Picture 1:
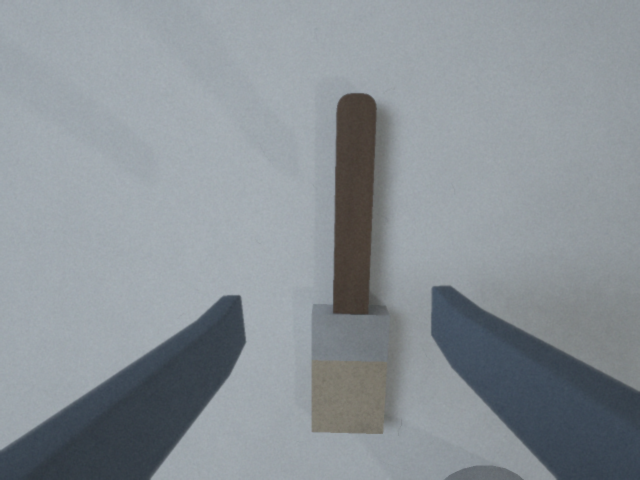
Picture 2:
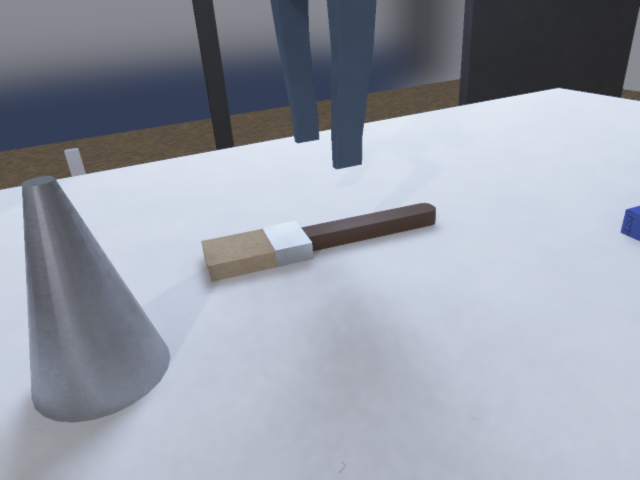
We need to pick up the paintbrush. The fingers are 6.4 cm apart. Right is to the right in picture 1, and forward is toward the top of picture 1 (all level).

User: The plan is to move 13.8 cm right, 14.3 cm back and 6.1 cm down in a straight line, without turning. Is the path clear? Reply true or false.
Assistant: false
